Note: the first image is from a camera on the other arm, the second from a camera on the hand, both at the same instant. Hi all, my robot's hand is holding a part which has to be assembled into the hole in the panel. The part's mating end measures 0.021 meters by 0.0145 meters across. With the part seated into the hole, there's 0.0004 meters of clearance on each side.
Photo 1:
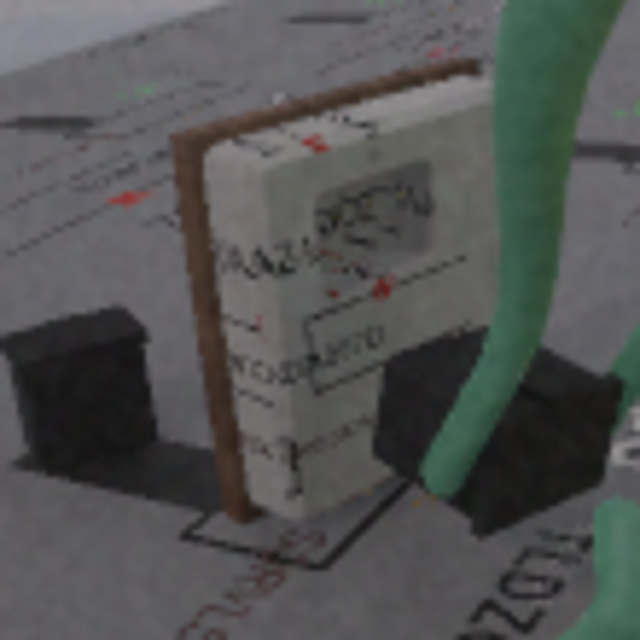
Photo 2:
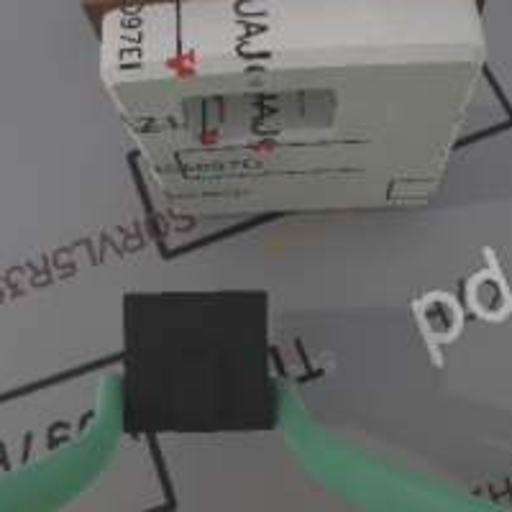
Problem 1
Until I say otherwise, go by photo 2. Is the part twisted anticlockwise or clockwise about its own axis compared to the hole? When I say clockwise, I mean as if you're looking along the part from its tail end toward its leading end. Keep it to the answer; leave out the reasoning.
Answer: Clockwise

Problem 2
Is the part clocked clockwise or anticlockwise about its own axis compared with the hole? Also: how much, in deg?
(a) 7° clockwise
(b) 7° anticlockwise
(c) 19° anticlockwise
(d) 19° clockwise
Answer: a
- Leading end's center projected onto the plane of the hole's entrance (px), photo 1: (325, 346)
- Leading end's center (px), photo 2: (195, 294)

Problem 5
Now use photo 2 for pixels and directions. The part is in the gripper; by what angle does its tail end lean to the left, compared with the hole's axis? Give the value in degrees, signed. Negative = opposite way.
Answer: -1

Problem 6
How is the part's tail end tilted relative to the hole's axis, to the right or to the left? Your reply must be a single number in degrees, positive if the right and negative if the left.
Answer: 1
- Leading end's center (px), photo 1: (436, 387)

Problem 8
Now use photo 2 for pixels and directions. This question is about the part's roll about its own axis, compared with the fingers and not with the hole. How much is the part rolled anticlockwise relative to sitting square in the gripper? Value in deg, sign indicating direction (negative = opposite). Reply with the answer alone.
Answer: 7
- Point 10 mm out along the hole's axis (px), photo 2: (263, 182)
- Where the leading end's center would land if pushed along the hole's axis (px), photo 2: (196, 163)
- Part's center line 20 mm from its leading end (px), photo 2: (197, 425)
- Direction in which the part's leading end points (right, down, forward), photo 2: [-0.01, -0.99, 0.11]

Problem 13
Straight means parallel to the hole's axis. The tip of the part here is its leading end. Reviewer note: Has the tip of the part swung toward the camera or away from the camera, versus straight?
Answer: The tip has swung 10° toward the camera.

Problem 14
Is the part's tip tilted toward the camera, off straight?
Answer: Yes.
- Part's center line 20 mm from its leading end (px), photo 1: (555, 457)
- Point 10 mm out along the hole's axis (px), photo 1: (428, 240)
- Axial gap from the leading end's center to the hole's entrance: 2.20 cm
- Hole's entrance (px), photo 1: (379, 227)
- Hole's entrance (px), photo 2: (260, 118)
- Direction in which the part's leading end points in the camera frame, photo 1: [-0.73, -0.37, 0.57]

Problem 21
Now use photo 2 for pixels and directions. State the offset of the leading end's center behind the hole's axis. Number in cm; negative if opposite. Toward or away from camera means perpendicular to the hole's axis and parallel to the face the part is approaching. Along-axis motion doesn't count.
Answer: 1.51
